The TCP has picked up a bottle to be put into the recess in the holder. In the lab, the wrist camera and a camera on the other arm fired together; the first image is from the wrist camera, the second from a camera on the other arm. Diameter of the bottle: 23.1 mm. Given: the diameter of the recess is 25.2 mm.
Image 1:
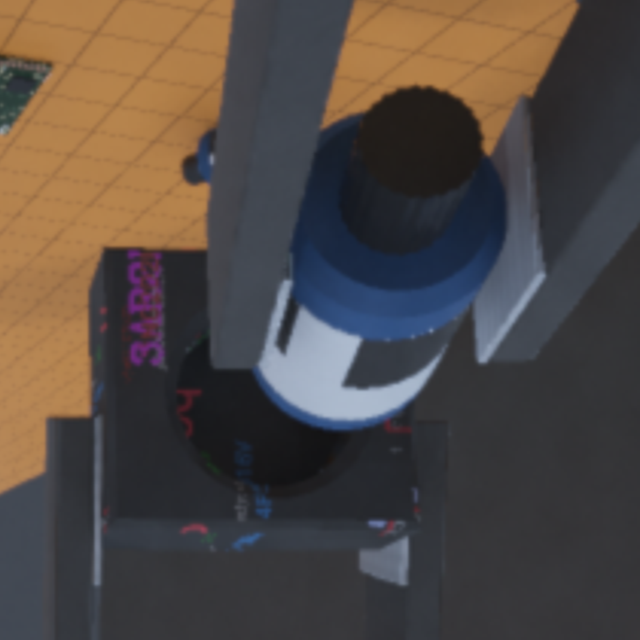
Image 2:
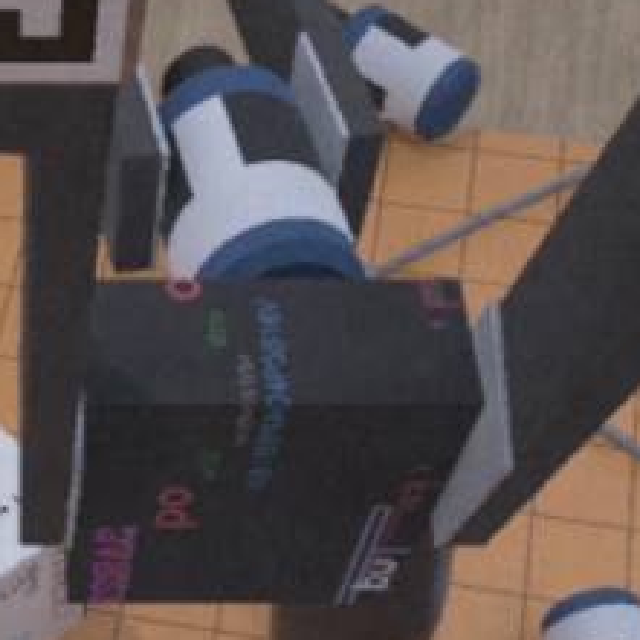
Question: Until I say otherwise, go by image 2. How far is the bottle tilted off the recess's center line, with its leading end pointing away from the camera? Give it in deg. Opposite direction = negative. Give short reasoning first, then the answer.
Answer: Leading end at (282, 323)
50 mm back along its center line: (200, 88)
If it were straight, that would be at (252, 61)
The difference has a component of 12.5 px further from the camera
At about 5.94 px/mm, that's 12.5 / 5.94 = 2.1 mm
Its tail end leans asin(2.1 / 50) = 2° that way, so its leading end points nearer to the camera
Answer: -2
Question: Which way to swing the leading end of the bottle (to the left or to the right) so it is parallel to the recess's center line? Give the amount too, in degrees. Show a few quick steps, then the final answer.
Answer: Leading end at (282, 323)
50 mm back along its center line: (200, 88)
If it were straight, that would be at (252, 61)
The difference has a component of 54.2 px to the left
At about 7.07 px/mm, that's 54.2 / 7.07 = 7.7 mm
Its tail end leans asin(7.7 / 50) = 9° that way, so its leading end points to the right
Answer: left, 9 degrees
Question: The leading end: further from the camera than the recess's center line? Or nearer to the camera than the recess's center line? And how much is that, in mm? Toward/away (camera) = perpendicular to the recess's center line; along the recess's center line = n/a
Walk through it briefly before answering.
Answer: Image 2: leading end at (282, 323), recess at (250, 385)
Image 1: leading end at (337, 347), recess at (271, 392)
Let g be the gap along the axis, d the offset away from image 2's camera, and s the offset to the right in image 2
s ≈ 4.8 mm
In image 2 it looks 7.0 mm out along the axis: 0.76 g - 0.65 d + 0.01 s = 7.0
In image 1 it looks 9.7 mm out along the axis: 0.35 g + 0.82 d + 0.46 s = 9.7
Solving: g = 12.4 mm, d = 3.8 mm
Answer: further, 3.8 mm
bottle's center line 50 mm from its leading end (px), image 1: (417, 149)
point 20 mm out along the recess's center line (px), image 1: (312, 348)
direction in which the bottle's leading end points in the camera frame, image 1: [0.05, 0.22, 0.97]
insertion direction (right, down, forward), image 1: [-0.09, 0.14, 0.99]
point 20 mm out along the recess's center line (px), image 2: (238, 265)
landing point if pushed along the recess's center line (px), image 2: (291, 399)
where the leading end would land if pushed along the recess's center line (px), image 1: (311, 374)
